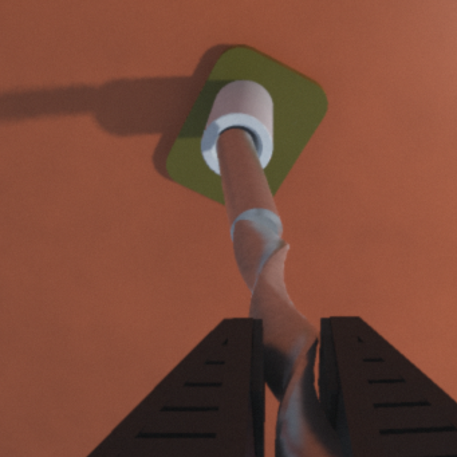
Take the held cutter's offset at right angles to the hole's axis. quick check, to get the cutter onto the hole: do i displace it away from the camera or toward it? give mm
away from the camera, 4.2 mm

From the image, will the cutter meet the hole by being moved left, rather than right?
No

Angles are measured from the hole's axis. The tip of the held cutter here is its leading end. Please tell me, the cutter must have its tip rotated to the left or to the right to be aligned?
To the right.

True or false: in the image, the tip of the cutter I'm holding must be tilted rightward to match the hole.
True

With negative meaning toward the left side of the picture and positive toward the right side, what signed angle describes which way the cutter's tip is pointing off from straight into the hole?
-8.3°
